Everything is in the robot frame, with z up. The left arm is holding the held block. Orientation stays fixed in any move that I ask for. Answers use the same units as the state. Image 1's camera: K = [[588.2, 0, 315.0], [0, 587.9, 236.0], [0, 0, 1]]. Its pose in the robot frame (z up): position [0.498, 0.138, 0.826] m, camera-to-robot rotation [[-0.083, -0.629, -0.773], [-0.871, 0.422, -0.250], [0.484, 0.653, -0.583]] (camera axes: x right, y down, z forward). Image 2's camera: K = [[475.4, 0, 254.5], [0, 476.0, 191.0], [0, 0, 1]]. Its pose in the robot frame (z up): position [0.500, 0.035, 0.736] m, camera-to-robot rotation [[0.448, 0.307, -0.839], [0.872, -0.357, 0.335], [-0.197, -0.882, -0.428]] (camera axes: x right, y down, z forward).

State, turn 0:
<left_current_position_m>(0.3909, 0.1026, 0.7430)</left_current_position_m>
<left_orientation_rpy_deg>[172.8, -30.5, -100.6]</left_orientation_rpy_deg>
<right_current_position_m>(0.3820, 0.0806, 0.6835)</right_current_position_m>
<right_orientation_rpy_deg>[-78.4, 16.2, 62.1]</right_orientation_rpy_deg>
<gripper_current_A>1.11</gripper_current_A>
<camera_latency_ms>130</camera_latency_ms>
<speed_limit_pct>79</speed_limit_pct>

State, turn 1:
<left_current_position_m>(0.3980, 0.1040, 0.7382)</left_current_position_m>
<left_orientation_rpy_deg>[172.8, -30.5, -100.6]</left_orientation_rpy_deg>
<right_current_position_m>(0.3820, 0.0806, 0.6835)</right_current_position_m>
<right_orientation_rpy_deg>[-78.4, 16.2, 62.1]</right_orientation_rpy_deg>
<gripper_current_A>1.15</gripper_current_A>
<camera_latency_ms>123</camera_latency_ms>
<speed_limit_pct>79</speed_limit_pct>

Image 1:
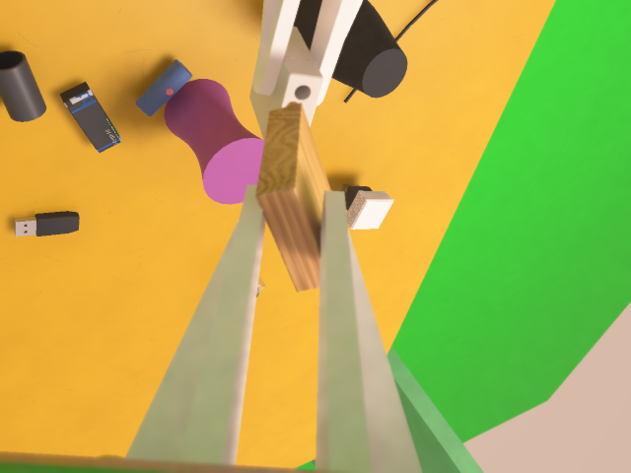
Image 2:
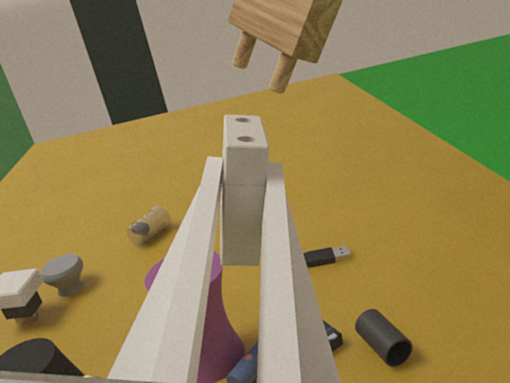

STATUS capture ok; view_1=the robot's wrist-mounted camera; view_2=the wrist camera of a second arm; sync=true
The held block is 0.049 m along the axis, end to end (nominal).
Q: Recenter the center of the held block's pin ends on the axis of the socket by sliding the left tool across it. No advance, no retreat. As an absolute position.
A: (0.3942, 0.1035, 0.7387)
